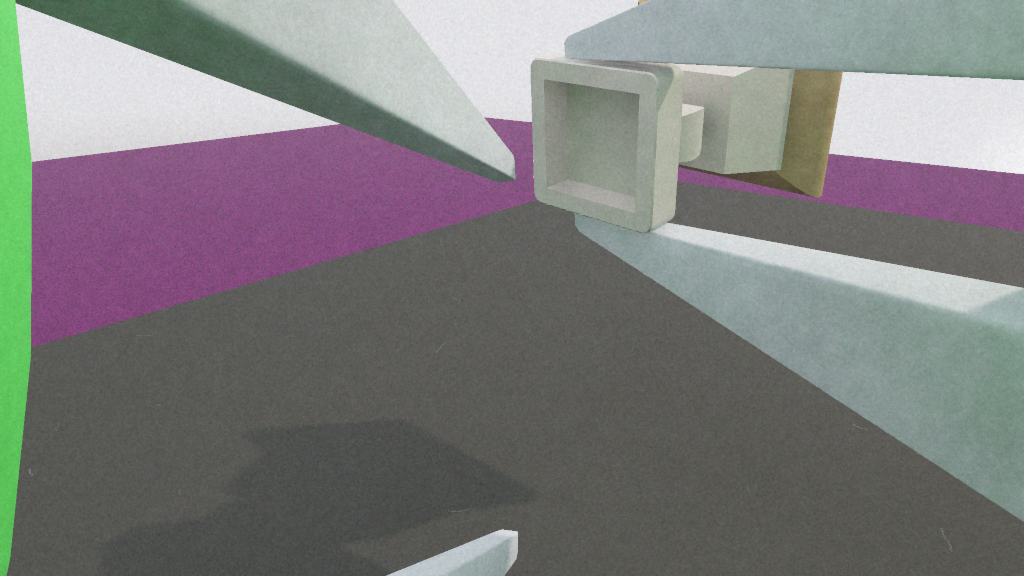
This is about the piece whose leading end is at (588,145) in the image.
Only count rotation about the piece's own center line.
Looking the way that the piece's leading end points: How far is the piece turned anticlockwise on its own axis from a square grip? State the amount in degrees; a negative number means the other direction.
4
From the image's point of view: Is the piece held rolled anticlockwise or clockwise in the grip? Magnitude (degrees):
4° clockwise
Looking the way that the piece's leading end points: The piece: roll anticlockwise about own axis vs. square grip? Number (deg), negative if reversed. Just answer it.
4
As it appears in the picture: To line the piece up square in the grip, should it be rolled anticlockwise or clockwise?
Anticlockwise
